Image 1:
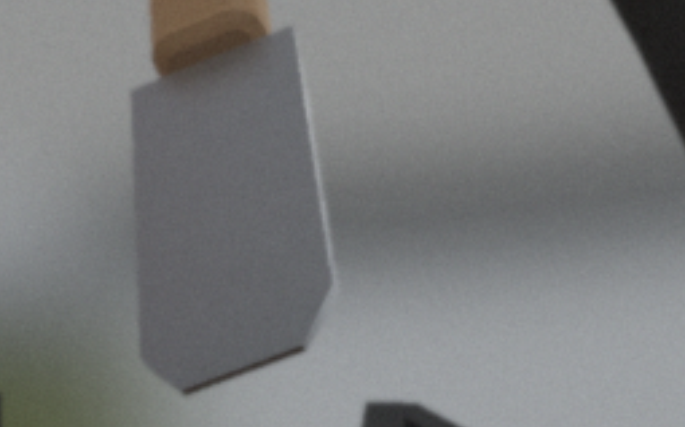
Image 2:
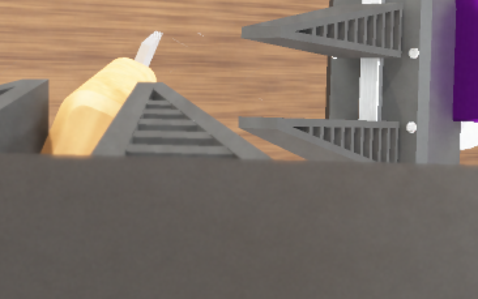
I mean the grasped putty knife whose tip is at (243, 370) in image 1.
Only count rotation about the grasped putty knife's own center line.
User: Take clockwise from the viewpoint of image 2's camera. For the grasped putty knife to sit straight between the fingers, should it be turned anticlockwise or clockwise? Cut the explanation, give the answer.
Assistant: Anticlockwise

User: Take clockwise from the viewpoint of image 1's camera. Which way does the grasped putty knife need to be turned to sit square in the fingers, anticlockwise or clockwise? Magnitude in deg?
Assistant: Clockwise, 22°

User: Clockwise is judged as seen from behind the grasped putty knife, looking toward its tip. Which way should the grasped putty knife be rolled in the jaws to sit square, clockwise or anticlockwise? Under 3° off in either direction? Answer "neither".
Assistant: Anticlockwise
